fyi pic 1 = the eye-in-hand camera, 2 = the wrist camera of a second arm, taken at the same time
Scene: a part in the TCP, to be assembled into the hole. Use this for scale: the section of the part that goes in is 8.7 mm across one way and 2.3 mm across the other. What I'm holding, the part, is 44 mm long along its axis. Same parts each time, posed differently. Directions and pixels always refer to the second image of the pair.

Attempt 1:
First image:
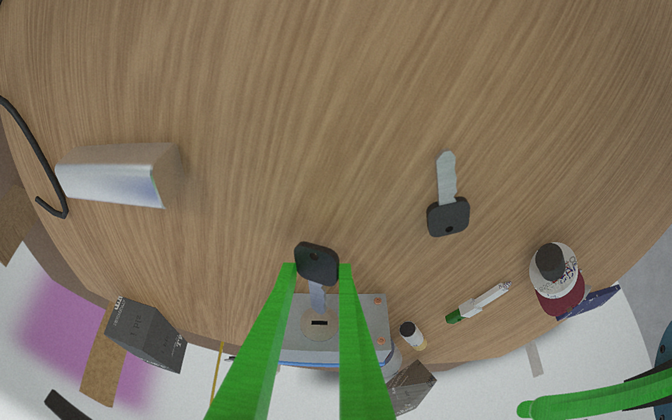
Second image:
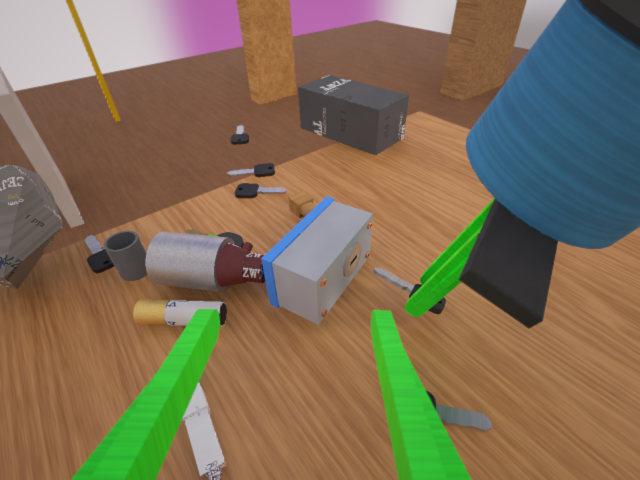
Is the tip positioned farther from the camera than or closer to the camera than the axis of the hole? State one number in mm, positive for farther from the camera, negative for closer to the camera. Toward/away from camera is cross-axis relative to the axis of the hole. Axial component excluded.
-0.9
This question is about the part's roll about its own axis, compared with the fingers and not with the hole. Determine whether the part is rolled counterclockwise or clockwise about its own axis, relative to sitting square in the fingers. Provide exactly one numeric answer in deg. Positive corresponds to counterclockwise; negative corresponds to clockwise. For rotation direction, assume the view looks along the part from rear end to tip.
-23
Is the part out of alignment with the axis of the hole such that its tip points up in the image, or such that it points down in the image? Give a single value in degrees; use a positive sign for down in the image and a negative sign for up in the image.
-7
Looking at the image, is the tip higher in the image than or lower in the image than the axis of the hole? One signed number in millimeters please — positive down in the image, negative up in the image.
+1.0
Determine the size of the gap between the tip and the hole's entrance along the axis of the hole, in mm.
14.2

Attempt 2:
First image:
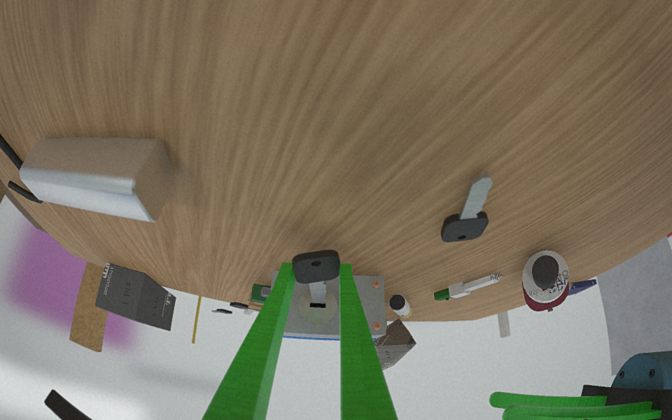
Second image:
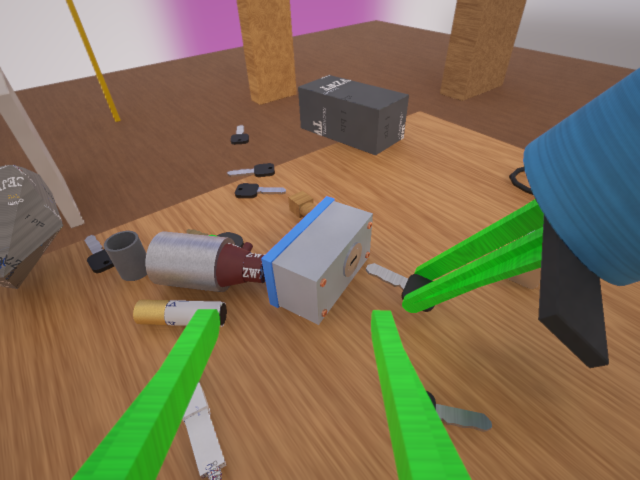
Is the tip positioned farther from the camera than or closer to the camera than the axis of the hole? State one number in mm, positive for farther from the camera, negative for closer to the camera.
-0.3
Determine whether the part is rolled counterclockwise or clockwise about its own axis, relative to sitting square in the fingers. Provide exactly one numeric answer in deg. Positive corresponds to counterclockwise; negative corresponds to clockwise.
+11
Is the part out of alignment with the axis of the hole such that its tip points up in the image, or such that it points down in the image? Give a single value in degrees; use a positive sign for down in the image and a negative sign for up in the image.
-4
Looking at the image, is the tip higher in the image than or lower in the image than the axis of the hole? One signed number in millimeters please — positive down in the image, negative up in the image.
+1.4
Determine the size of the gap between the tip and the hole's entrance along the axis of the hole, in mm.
9.4

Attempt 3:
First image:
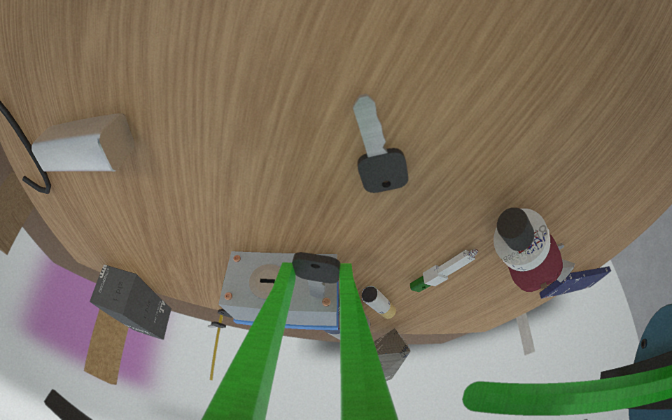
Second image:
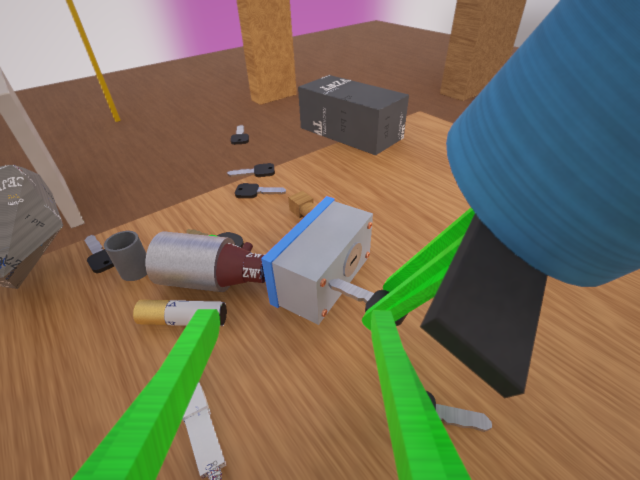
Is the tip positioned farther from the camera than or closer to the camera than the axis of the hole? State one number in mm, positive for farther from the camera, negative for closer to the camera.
-26.2
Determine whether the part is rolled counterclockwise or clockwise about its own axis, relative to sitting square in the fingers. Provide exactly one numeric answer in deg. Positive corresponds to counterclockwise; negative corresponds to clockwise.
-8
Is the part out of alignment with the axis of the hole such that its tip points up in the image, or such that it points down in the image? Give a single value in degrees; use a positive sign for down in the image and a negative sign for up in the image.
0
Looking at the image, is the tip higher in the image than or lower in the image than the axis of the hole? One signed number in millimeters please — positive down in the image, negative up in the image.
+17.1
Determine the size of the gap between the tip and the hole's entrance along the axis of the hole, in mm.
0.8

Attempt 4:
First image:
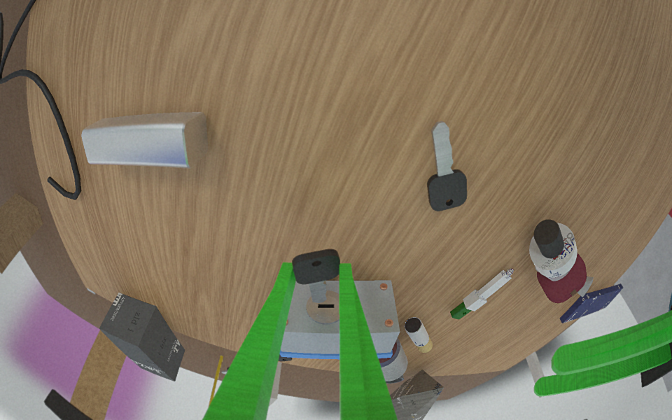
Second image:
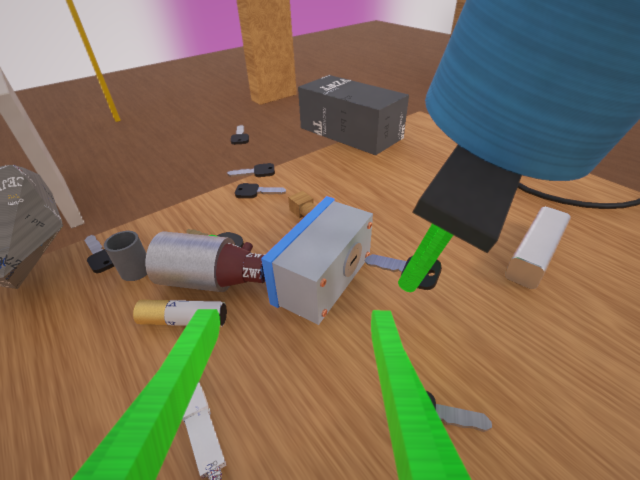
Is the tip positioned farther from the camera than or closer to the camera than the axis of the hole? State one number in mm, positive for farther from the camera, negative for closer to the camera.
+1.1
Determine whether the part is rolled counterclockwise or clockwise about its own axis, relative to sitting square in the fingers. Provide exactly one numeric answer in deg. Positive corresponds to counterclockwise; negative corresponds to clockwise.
+15
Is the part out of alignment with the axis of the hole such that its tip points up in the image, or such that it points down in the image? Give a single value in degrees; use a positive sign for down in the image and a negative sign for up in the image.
+8
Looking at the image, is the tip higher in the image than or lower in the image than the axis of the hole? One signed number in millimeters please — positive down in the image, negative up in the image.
-2.7
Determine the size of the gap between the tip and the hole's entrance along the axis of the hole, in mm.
6.8

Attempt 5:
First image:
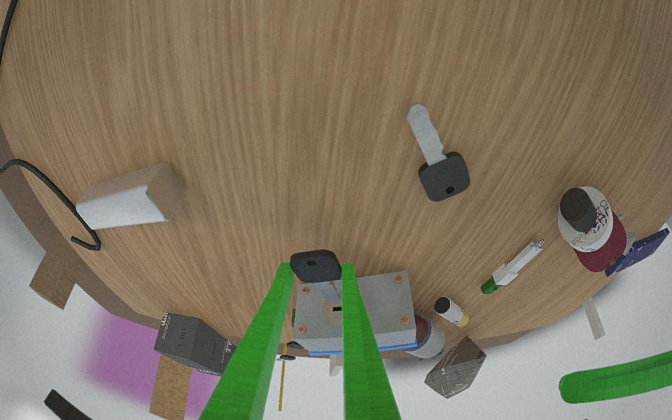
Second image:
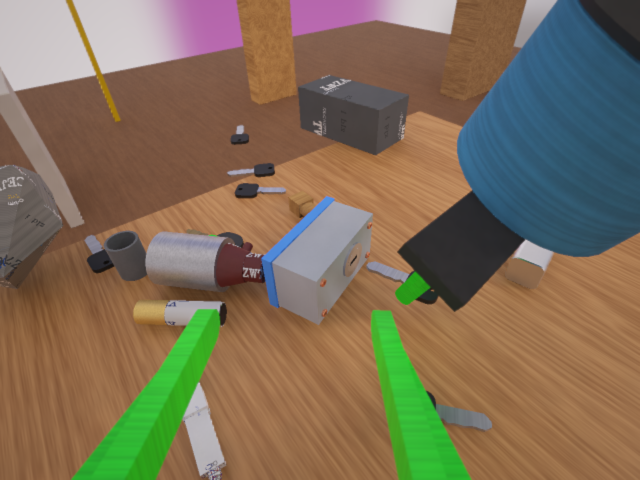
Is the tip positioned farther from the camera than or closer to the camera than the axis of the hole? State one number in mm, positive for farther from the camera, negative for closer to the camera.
0.0
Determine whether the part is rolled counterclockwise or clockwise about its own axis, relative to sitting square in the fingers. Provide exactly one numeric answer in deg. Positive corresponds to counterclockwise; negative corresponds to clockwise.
0
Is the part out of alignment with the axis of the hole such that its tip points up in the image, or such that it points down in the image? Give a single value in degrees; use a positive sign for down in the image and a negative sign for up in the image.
0
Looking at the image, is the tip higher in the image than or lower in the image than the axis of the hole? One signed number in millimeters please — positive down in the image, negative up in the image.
+0.1
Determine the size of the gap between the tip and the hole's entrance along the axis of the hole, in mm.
9.3

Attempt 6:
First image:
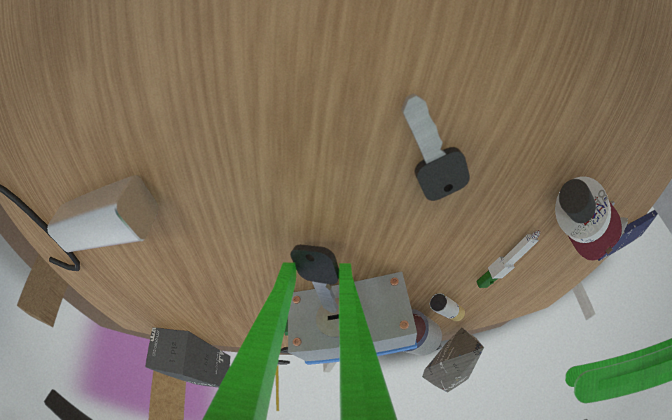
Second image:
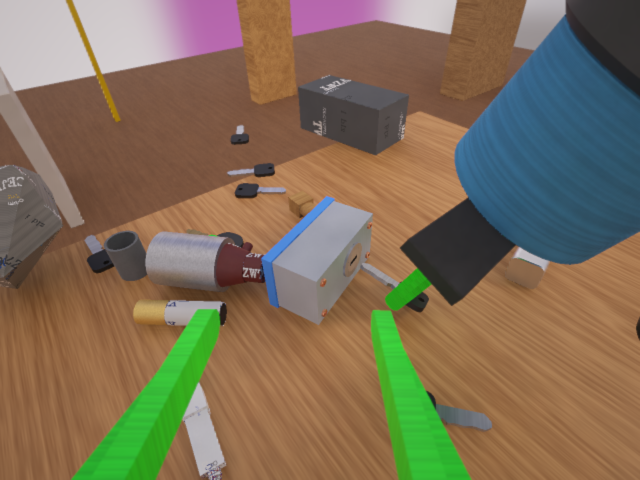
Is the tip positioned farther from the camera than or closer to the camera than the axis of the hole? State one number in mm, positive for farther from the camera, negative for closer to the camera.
+1.1
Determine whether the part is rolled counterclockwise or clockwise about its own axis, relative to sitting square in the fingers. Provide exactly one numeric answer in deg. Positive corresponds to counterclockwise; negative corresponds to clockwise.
-20
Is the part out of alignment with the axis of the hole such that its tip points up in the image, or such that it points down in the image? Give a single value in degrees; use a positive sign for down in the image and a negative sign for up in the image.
-11
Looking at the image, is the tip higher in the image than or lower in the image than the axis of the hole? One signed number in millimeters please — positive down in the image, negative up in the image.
+1.1
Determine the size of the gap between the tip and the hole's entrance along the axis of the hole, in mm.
5.3
